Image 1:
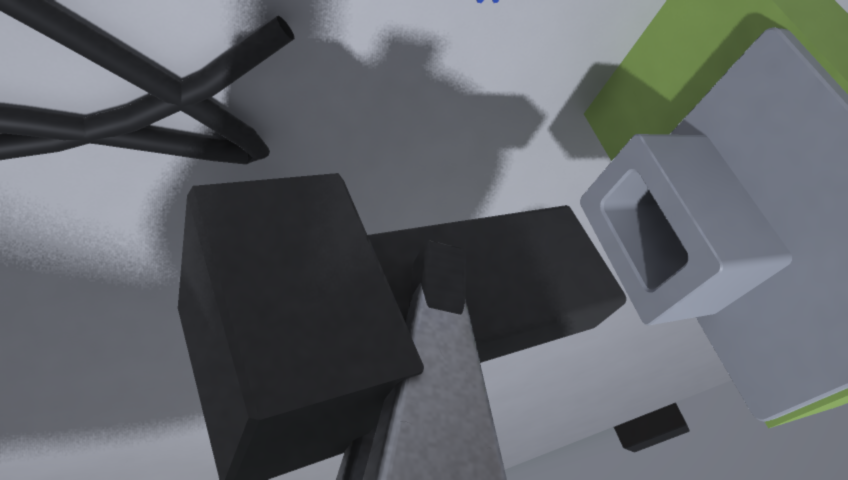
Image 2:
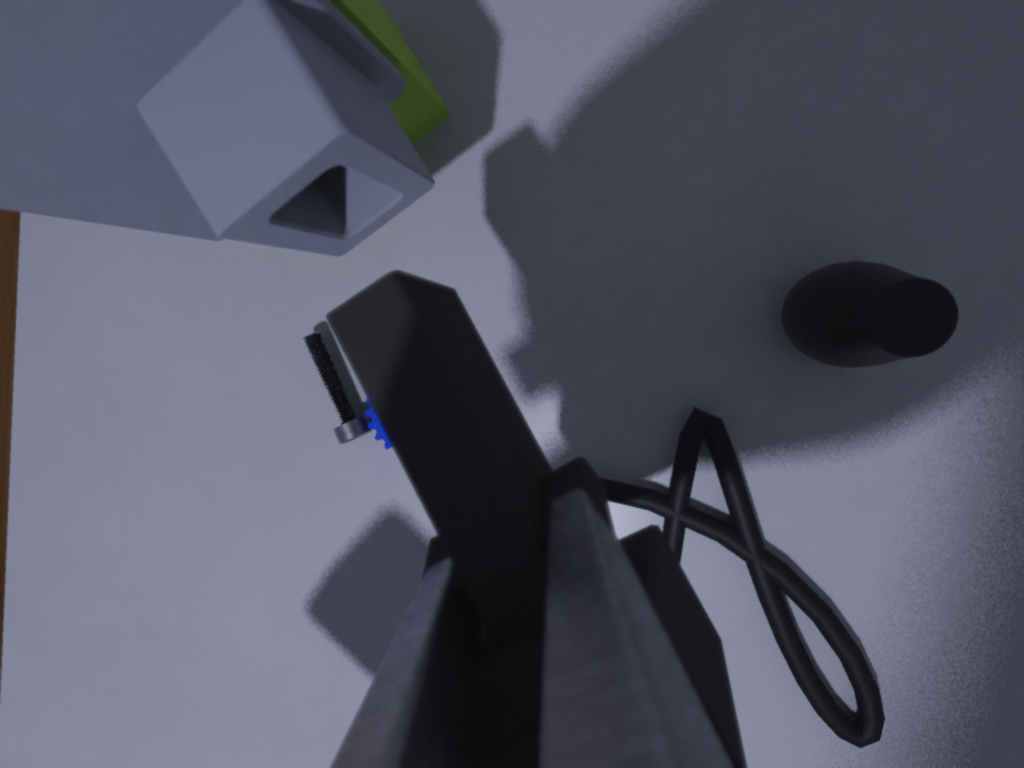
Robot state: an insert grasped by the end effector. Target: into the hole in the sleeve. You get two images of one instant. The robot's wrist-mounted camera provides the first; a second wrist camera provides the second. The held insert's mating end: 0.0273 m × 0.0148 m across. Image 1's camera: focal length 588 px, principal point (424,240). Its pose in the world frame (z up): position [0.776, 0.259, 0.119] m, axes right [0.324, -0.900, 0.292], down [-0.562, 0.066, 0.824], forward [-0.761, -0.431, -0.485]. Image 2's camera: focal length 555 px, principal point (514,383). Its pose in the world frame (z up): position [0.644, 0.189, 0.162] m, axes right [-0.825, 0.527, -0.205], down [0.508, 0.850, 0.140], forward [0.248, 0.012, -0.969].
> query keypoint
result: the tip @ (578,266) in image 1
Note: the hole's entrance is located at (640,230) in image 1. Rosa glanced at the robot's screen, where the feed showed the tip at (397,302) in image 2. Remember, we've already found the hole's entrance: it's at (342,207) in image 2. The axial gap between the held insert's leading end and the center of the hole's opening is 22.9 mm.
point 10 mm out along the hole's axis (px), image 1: (611,232)
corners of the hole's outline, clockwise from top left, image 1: (633,167), (689,259), (648,293), (599,205)
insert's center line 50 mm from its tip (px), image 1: (394,308)
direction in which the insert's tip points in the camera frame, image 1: [0.85, -0.14, 0.51]
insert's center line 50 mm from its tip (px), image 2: (528,551)
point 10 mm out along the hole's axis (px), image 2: (370,251)
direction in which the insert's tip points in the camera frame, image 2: [-0.47, -0.88, 0.09]
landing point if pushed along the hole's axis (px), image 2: (330,194)
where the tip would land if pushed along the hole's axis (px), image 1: (649,258)

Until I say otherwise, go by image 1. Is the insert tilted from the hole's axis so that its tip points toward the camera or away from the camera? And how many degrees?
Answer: away, 4.8°

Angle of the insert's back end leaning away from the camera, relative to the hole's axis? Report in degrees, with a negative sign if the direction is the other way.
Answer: -4.8

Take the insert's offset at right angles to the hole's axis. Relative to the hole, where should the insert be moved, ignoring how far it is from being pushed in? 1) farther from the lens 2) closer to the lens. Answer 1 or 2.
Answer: 1

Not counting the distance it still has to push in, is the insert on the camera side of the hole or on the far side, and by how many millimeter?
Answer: On the camera side, 2.0 mm.

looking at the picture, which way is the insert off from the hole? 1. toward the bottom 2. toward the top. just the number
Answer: 1

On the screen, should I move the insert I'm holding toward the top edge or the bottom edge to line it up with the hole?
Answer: top

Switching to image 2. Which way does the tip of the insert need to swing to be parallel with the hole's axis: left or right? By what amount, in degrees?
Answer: left, 3.9°

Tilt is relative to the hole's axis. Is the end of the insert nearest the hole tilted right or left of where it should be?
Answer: right
